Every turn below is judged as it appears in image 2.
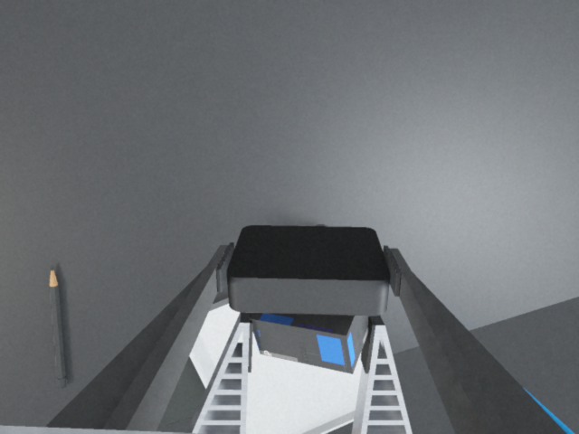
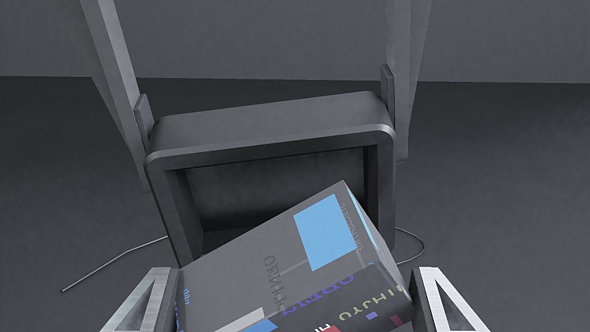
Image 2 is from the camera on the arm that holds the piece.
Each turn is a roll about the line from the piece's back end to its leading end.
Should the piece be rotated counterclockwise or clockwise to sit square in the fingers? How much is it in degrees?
clockwise, 27°
